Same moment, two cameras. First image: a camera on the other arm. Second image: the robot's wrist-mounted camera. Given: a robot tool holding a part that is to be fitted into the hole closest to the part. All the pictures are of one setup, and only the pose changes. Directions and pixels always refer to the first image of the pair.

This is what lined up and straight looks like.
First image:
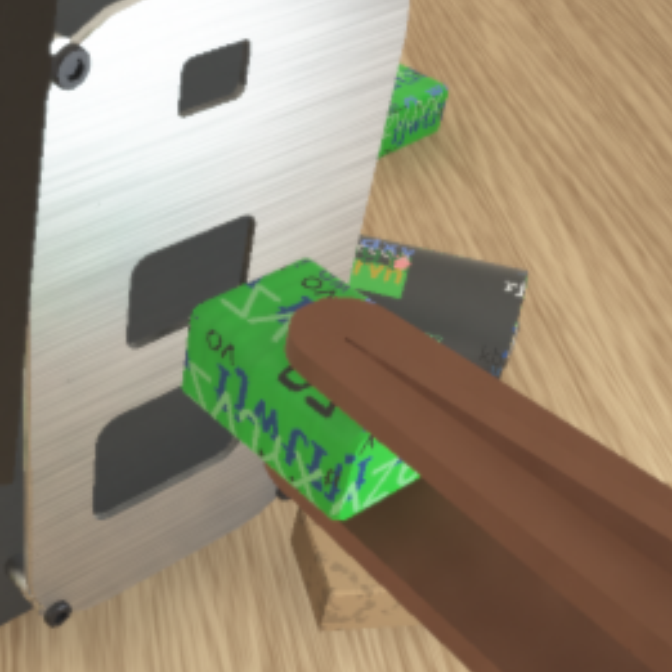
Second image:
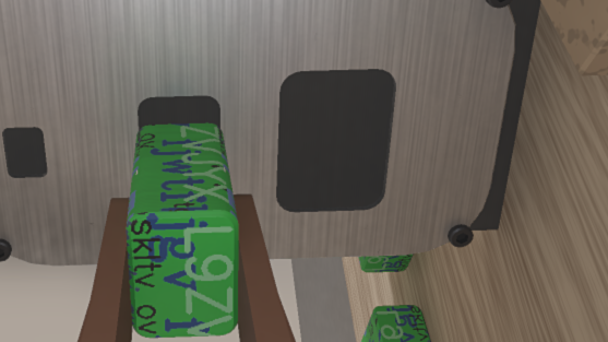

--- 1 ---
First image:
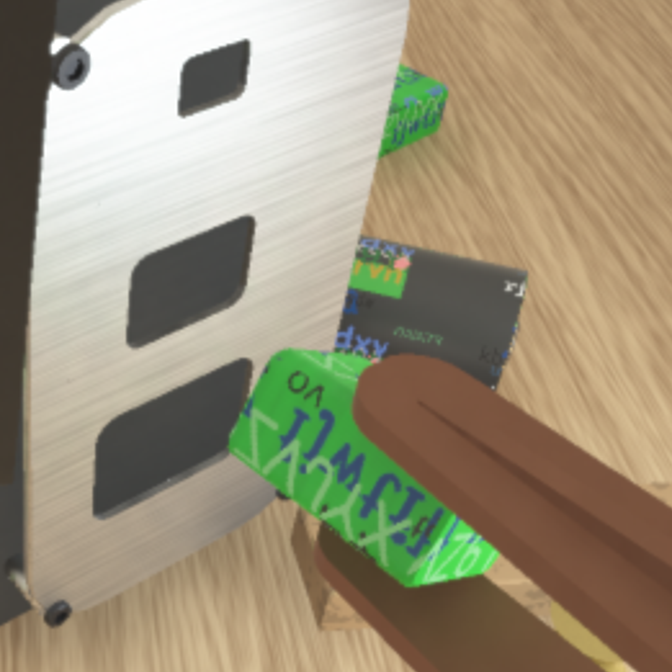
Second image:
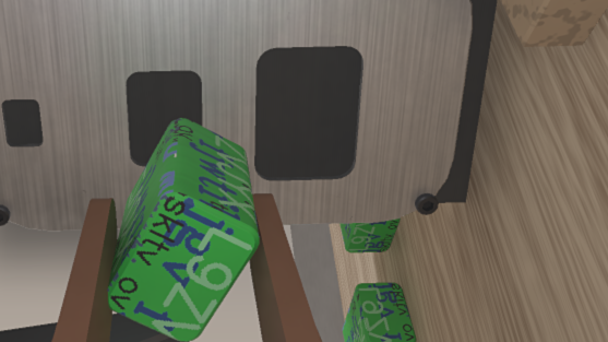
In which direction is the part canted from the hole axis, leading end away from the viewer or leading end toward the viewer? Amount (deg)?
0 degrees
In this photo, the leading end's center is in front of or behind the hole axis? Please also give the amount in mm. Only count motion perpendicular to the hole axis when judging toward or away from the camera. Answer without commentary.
2 mm behind
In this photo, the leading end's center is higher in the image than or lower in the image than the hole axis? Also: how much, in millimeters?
4 mm lower
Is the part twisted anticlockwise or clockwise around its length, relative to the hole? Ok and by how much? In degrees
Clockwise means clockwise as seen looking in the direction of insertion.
29 degrees clockwise
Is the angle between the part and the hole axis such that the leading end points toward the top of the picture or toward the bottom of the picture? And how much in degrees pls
4 degrees down

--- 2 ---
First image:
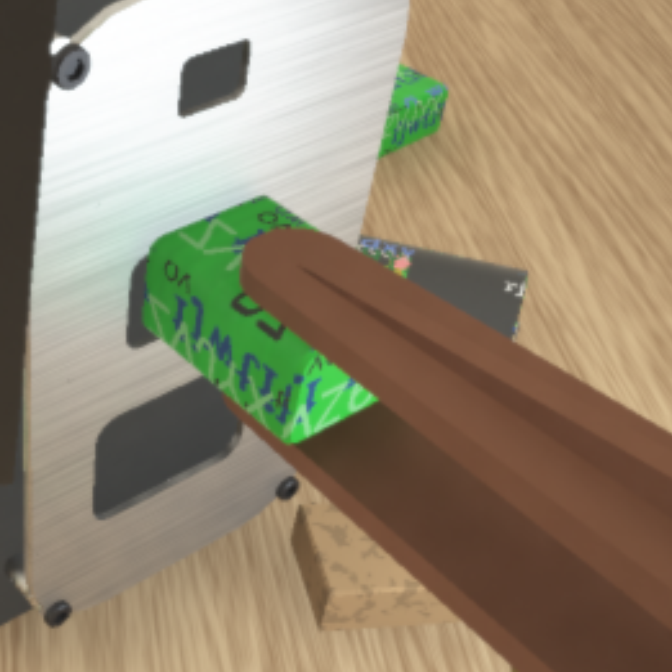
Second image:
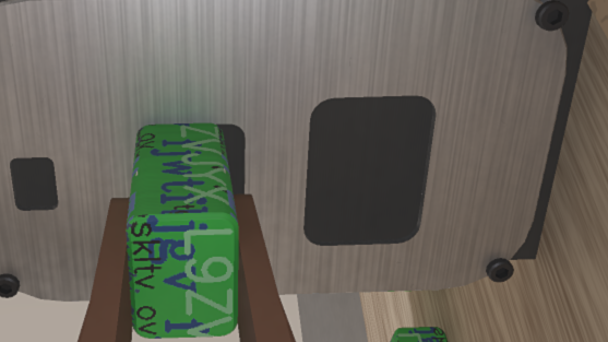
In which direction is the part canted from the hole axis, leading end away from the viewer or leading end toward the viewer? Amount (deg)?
0 degrees
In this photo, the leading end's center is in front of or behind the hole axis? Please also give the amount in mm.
2 mm in front
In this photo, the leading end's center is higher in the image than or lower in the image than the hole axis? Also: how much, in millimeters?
4 mm higher
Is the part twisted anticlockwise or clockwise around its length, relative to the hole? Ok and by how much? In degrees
0 degrees
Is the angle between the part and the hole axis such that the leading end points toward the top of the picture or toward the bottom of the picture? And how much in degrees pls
0 degrees
